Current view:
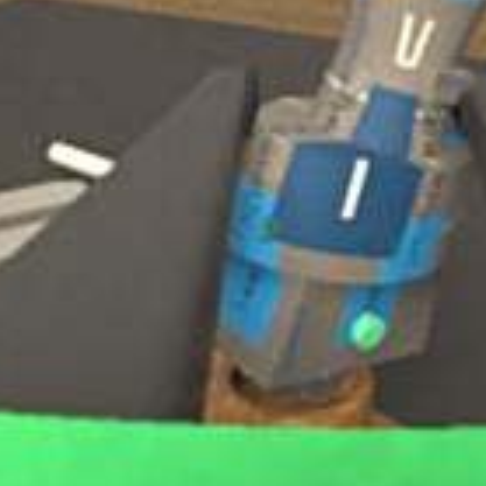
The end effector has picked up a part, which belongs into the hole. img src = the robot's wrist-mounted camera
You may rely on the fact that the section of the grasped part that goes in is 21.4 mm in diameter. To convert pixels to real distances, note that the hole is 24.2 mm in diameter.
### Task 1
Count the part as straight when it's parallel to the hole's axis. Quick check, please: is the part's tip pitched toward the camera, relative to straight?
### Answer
Yes
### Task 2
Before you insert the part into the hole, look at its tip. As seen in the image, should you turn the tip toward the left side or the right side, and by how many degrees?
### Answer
The right side, 15 degrees
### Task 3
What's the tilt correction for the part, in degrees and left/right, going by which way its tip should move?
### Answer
15° right
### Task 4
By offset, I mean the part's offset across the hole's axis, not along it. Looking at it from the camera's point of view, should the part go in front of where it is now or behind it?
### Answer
behind
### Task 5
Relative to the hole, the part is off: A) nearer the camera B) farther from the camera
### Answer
A
